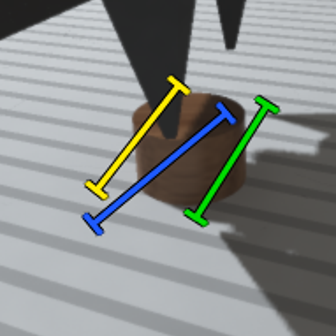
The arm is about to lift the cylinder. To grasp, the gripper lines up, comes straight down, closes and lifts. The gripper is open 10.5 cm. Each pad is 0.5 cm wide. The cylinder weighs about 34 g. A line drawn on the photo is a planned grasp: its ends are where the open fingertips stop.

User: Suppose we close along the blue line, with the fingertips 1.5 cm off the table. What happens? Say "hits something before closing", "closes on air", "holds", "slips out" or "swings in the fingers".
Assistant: holds
